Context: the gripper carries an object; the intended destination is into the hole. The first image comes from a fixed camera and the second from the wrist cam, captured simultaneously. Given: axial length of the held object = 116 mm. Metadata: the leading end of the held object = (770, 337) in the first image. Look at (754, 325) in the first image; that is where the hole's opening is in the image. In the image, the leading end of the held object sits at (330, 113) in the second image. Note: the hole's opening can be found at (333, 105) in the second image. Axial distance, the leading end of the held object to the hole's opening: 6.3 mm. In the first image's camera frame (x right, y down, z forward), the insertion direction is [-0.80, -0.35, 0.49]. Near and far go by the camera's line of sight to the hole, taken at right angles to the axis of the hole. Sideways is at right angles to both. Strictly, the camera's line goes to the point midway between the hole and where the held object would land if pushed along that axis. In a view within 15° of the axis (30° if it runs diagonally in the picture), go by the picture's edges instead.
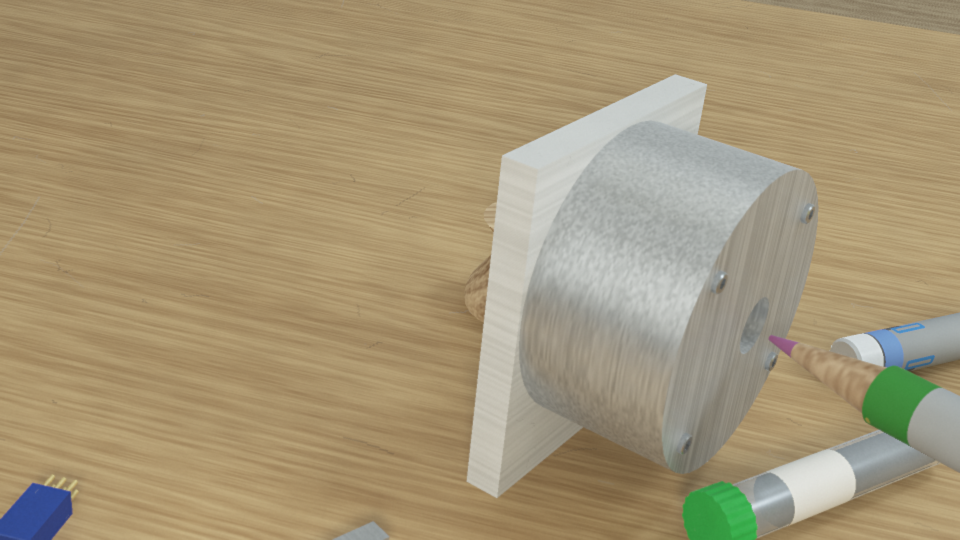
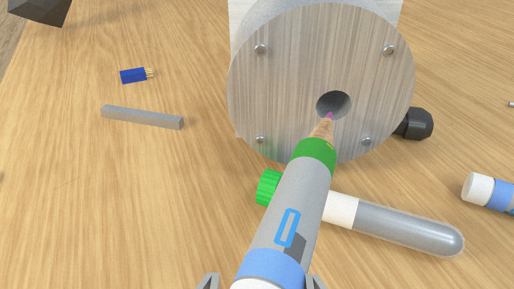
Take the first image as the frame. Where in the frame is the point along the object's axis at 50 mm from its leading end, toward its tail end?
(918, 413)

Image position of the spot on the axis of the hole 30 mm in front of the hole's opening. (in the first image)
(852, 365)

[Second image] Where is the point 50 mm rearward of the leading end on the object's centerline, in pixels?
(309, 171)

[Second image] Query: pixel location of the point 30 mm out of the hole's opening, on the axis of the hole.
(344, 143)

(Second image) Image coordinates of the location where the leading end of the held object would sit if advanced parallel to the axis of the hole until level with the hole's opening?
(328, 106)

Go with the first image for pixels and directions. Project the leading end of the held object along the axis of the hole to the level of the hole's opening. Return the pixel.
(750, 329)

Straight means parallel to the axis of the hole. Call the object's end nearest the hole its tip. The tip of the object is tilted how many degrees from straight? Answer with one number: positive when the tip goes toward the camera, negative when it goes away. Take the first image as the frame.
-19°

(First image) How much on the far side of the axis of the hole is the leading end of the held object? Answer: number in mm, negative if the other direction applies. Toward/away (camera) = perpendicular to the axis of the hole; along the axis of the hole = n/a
-2.1

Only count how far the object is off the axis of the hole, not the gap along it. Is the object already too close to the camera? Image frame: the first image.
Yes
